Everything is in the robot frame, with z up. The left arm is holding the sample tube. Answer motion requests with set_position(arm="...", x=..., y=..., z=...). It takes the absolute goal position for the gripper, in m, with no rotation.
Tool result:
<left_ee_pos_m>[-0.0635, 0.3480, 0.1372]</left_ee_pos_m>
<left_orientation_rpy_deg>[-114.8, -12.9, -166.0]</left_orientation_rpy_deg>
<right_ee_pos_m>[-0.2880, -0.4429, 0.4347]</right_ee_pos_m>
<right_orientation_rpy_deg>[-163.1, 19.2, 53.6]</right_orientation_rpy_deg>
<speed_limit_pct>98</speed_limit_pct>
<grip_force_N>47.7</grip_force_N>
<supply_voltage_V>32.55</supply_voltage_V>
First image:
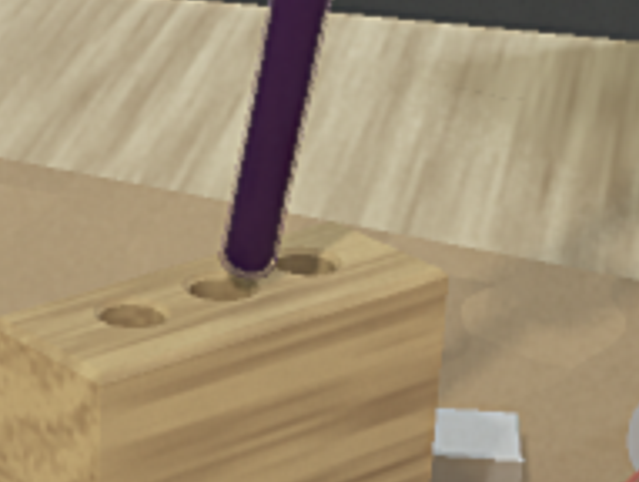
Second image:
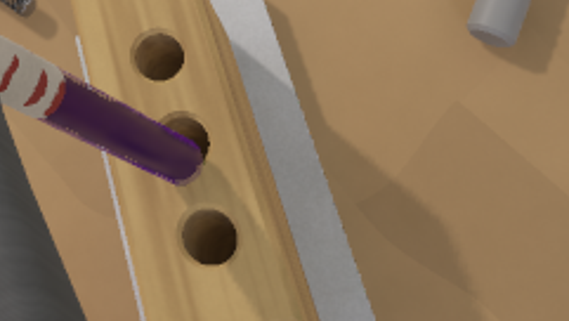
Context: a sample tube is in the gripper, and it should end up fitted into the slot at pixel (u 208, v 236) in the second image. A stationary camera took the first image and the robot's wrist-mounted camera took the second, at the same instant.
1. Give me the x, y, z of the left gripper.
[-0.0635, 0.3480, 0.1372]

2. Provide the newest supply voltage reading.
32.55 V

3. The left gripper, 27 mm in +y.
set_position(arm="left", x=-0.0635, y=0.3750, z=0.1372)
